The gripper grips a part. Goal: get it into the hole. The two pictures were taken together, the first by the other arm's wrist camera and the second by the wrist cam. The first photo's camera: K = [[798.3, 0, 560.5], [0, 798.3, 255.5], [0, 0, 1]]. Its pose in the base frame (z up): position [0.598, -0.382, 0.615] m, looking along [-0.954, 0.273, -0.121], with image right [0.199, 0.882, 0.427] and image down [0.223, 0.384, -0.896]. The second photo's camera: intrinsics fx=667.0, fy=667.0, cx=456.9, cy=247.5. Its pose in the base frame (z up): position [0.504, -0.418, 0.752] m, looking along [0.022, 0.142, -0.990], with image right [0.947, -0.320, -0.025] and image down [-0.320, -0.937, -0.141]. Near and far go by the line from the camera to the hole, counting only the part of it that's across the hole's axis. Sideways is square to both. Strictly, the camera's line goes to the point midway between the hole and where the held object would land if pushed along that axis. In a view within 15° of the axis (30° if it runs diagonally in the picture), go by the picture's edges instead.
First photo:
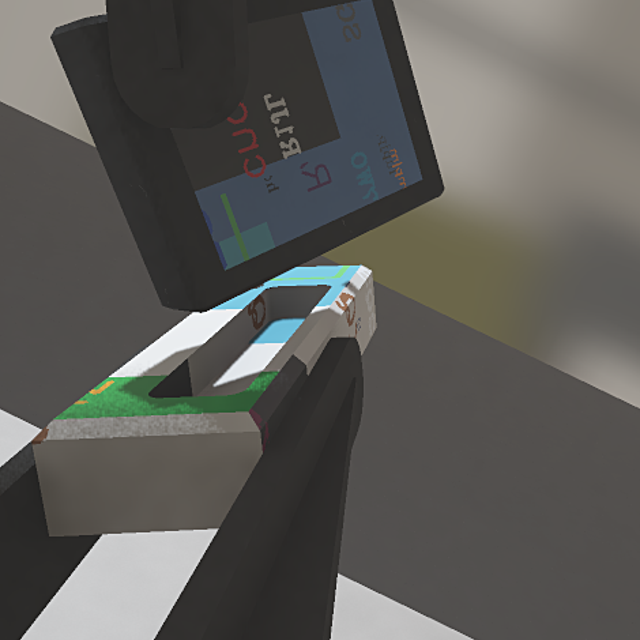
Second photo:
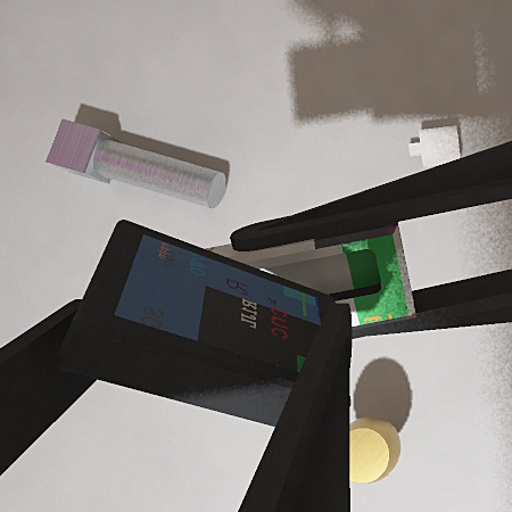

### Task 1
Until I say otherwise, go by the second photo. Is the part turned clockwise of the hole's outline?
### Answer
Yes.
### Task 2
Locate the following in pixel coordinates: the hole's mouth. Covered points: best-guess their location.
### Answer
(276, 289)
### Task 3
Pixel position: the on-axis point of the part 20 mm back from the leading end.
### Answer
(221, 320)
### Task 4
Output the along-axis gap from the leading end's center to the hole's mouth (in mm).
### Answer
13
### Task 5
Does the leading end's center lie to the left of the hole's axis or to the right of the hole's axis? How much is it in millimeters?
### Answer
13 mm left
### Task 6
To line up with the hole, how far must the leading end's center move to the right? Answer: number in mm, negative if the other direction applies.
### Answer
13
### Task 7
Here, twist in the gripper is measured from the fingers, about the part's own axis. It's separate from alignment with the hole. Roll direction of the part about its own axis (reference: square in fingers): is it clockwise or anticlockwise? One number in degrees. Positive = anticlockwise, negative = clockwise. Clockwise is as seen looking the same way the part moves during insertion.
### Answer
-30
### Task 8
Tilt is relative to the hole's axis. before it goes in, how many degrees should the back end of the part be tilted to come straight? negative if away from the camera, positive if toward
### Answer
+6°
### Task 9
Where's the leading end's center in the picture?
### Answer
(226, 277)
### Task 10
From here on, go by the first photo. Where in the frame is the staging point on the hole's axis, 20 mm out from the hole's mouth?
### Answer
(245, 218)
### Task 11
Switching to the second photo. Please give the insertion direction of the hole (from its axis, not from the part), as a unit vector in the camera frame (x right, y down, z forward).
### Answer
[-0.12, -0.30, 0.95]
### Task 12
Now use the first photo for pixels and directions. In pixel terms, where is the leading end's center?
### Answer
(322, 245)
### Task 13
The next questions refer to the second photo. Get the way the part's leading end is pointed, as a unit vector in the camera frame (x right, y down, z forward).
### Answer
[-0.24, -0.46, 0.85]
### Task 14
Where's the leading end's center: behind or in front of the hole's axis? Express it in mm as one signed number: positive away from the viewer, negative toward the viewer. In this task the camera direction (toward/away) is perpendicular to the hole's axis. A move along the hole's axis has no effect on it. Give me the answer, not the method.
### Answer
-3
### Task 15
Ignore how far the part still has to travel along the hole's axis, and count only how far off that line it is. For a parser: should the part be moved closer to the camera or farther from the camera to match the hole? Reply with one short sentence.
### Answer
It should be moved farther from the camera.
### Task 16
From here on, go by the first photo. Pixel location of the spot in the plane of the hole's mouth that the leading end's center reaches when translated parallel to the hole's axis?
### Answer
(328, 312)
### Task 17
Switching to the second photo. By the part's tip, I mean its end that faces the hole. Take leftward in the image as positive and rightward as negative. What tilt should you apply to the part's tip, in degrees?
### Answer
-11°
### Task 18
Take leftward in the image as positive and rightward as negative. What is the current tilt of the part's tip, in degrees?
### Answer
11°
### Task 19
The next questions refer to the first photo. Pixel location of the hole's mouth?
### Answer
(257, 329)
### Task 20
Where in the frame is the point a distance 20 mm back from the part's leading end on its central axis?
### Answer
(286, 139)
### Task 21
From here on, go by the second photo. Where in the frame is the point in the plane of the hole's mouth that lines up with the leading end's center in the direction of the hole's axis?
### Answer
(236, 261)
